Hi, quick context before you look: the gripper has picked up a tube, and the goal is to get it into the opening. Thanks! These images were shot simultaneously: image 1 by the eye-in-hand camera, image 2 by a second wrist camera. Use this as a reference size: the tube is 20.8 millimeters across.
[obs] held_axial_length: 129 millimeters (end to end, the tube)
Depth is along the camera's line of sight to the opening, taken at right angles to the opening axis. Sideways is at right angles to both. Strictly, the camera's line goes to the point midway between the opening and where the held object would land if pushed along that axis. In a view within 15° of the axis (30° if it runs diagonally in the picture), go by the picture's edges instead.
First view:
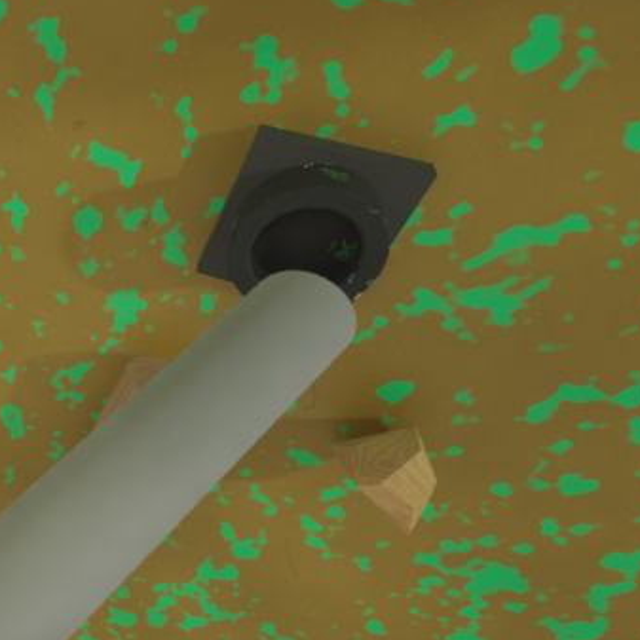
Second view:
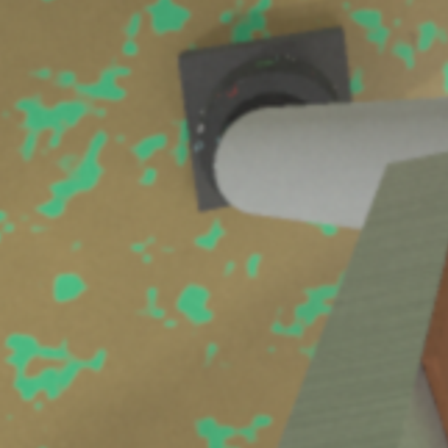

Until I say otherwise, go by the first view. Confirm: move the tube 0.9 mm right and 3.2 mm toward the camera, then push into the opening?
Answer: Not yet. Tilt the tube's rear end 26° right, pivoting on its leading end. Then make that move, and slide it straight in.
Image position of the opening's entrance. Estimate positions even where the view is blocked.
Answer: (304, 255)
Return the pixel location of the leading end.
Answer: (300, 315)
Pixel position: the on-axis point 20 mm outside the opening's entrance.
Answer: (304, 297)
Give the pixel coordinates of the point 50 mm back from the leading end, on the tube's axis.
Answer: (156, 454)
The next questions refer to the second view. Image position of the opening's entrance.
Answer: (272, 140)
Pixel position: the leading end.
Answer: (267, 160)
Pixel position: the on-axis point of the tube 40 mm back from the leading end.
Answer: (354, 163)
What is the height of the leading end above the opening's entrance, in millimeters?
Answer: 22.0 mm
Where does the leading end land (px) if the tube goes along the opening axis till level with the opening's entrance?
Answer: (267, 127)
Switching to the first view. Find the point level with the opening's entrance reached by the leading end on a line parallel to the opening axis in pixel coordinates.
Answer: (300, 268)
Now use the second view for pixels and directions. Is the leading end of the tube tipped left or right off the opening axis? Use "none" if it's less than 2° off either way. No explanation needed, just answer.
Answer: left
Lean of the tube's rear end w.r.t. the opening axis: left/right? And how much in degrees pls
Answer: right, 21°
